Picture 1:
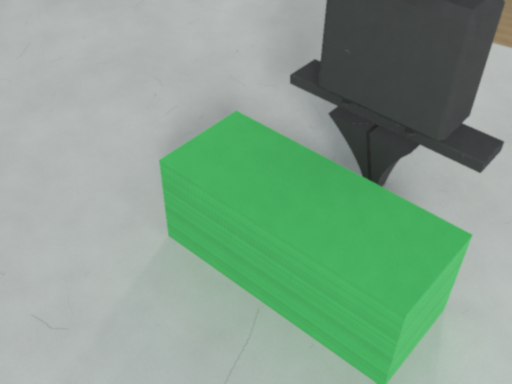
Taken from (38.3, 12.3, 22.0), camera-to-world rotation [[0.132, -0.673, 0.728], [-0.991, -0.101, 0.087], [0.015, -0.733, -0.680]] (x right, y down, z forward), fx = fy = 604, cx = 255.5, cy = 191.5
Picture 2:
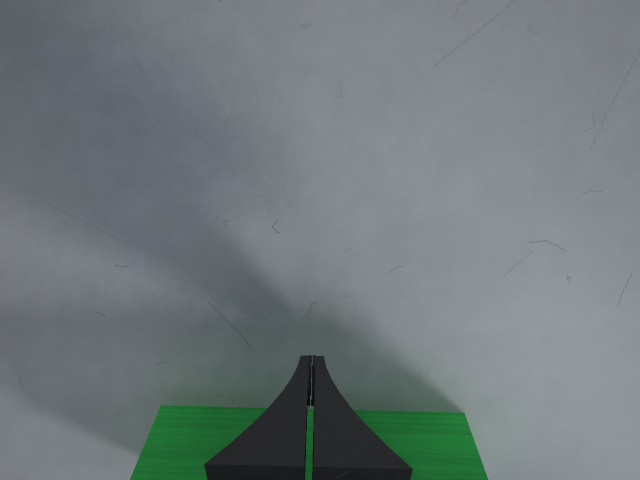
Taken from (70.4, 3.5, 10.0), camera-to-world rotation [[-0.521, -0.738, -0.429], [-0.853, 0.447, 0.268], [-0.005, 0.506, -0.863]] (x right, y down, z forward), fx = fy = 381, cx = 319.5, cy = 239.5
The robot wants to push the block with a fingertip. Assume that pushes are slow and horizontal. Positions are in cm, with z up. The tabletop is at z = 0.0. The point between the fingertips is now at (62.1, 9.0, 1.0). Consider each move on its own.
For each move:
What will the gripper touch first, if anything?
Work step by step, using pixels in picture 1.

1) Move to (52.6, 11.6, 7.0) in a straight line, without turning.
Path of the gripper's tip: (374, 185) to (326, 233)
Height above the table: 1.0 cm to 7.0 cm
After 3.6 cm, a finger hits the block at (371, 182).
Answer: The block

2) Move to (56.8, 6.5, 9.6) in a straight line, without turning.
Path of the gripper's tip: (374, 185) to (482, 111)
Height above the table: 1.0 cm to 9.6 cm
Nothing is in the way.
Answer: Nothing

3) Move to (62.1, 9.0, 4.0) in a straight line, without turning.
Path of the gripper's tip: (374, 185) to (383, 140)
Height above the table: 1.0 cm to 4.0 cm
Nothing is in the way.
Answer: Nothing

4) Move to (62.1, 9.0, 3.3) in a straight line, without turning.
Path of the gripper's tip: (374, 185) to (381, 150)
Height above the table: 1.0 cm to 3.3 cm
Nothing is in the way.
Answer: Nothing
